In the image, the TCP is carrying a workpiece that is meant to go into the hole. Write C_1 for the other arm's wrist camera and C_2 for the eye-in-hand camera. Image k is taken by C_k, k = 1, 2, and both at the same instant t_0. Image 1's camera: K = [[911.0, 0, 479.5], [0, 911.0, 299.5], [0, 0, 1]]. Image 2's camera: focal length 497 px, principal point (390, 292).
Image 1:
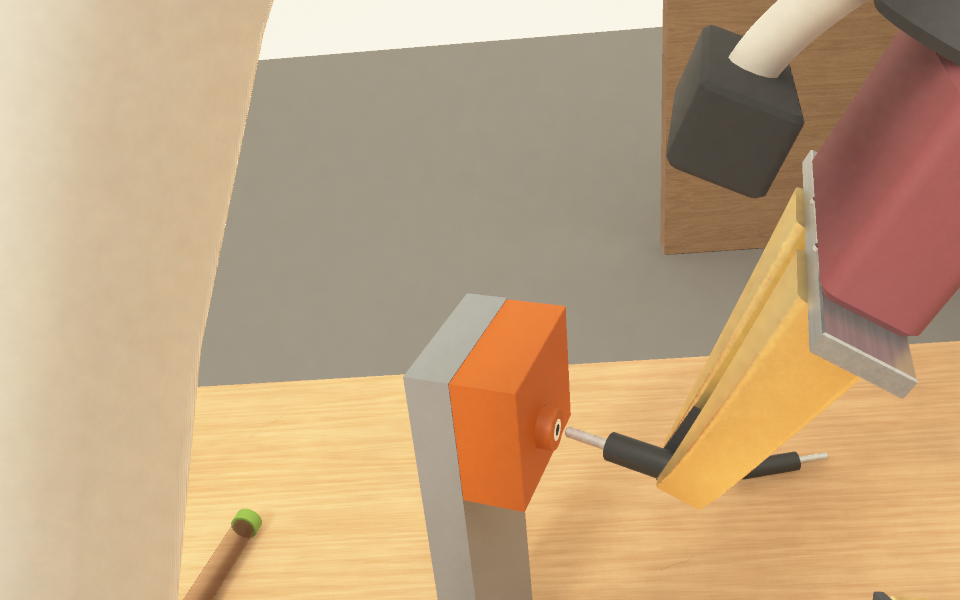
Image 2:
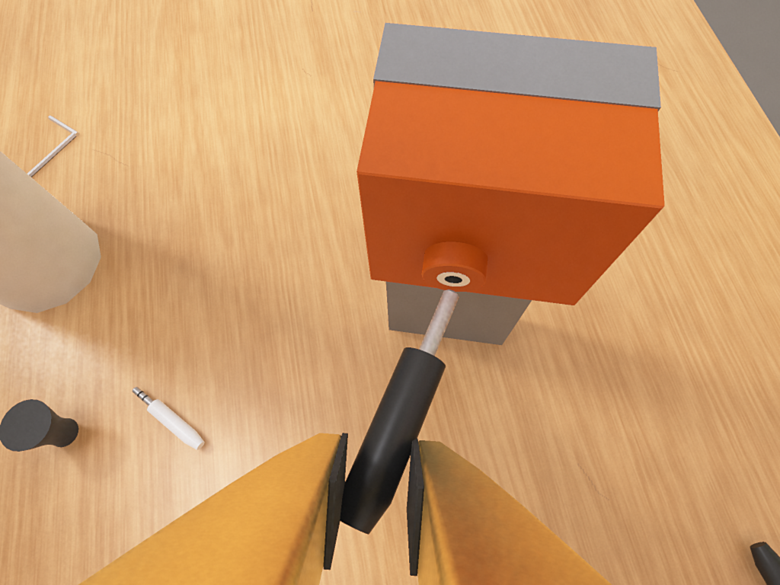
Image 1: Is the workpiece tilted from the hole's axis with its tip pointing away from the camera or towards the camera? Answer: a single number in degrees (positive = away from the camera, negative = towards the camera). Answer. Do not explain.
12
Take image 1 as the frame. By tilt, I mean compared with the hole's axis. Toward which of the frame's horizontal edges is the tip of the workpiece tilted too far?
Toward the top edge
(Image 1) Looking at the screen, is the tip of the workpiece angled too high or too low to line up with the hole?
Too high
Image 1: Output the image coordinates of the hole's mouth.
(557, 429)
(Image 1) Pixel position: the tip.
(566, 431)
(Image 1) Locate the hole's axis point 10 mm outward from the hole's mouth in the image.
(583, 434)
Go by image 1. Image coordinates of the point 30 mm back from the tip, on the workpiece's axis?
(640, 456)
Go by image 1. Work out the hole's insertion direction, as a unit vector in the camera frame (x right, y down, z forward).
[-0.93, -0.11, 0.35]
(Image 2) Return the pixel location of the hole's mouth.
(453, 279)
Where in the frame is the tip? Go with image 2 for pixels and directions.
(451, 292)
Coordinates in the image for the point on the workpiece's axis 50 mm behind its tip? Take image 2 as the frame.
(366, 495)
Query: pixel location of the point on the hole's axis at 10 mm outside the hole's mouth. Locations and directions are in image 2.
(449, 317)
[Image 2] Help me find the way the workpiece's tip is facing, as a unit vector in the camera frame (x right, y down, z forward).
[0.40, -0.84, 0.36]
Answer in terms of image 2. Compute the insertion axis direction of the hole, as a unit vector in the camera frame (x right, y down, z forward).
[0.15, -0.91, 0.38]
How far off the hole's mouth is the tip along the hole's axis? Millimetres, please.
4 mm
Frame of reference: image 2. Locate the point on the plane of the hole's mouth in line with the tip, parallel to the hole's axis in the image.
(453, 279)
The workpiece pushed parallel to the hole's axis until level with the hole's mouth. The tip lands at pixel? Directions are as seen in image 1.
(557, 429)
